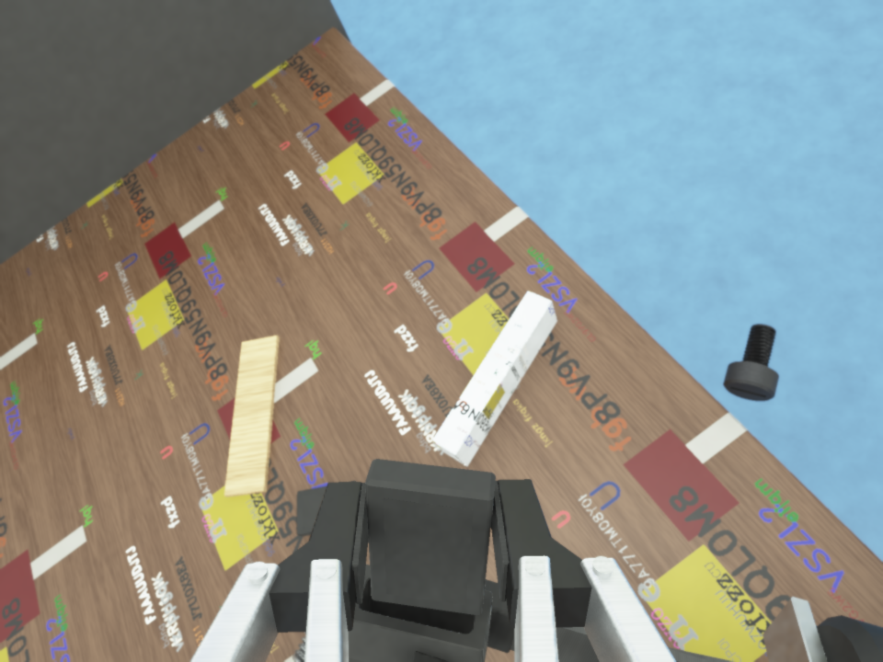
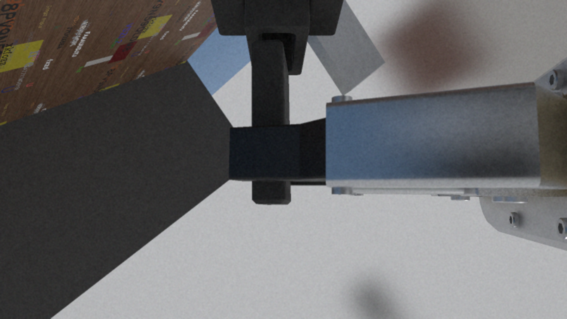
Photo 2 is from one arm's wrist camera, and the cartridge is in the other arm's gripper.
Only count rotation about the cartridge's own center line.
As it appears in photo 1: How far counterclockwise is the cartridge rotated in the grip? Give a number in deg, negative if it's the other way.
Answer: -9
